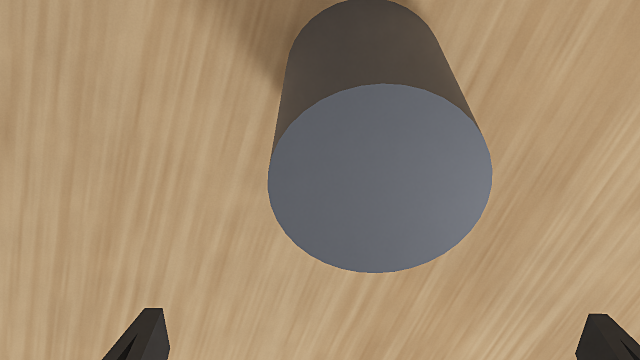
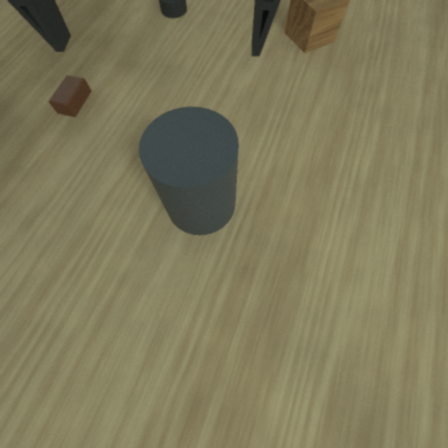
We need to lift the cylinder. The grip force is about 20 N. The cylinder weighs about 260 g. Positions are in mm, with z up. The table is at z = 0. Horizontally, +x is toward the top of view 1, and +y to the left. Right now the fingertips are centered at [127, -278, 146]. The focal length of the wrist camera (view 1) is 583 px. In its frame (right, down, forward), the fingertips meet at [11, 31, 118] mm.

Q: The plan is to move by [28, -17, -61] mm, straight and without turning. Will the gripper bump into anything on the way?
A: No.

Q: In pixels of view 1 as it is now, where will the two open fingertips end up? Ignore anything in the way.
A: [268, 81] and [585, 83]

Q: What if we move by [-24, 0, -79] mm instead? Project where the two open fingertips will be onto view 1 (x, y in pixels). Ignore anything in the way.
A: [231, 203] and [479, 206]

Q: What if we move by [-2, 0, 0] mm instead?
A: [168, 336] and [578, 342]
